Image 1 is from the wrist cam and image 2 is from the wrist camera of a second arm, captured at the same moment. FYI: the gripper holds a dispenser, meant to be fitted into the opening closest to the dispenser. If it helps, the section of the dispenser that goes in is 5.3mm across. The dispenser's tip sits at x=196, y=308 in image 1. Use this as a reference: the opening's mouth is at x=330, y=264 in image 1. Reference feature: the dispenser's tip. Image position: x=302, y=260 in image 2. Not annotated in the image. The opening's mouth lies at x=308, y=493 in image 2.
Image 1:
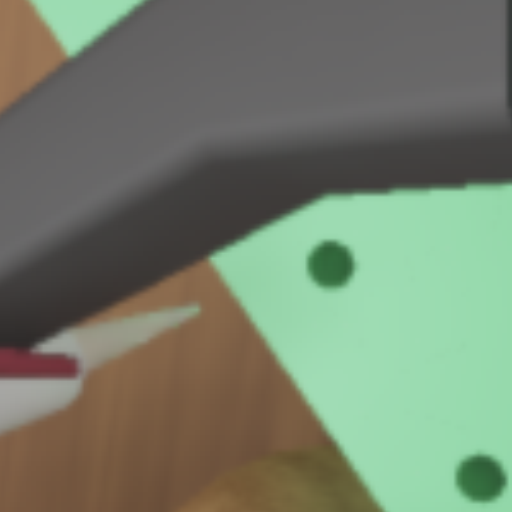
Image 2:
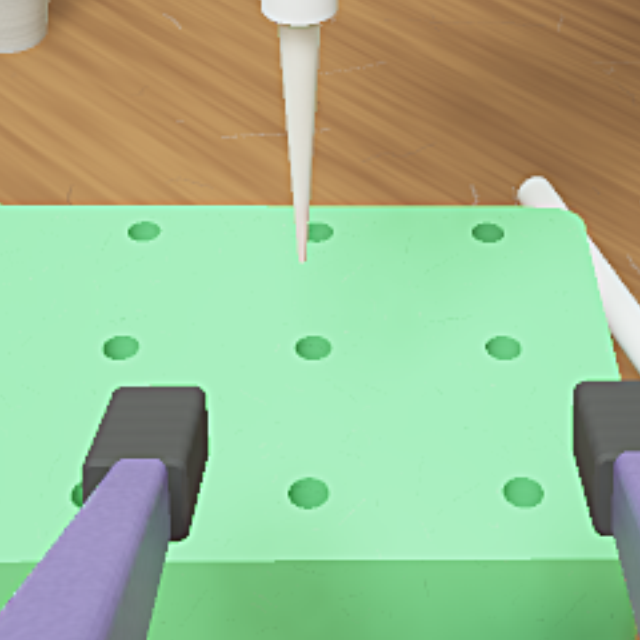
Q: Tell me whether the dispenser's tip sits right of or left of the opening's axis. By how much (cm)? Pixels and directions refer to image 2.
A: 0.05 cm left
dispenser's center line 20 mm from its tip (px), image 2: x=300, y=135
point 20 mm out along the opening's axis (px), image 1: x=277, y=284
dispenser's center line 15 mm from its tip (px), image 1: x=140, y=328
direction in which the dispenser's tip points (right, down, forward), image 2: [-0.03, 0.84, 0.55]
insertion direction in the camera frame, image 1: [0.52, -0.20, 0.83]
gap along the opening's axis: 4.49 cm
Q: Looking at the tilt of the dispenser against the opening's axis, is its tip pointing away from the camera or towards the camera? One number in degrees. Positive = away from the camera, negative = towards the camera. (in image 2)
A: 0
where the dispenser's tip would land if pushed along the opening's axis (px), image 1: x=328, y=261
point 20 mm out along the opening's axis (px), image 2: x=307, y=396
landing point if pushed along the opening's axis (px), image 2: x=305, y=493
